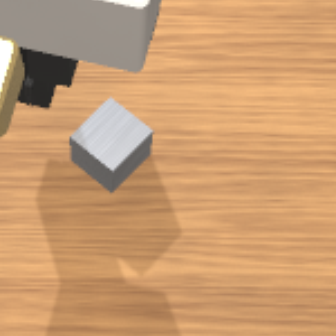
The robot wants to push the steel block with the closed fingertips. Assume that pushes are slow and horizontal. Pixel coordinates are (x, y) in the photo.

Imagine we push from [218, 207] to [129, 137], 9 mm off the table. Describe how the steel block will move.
It slides, and turns counterclockwise by about 30° (seen from above).
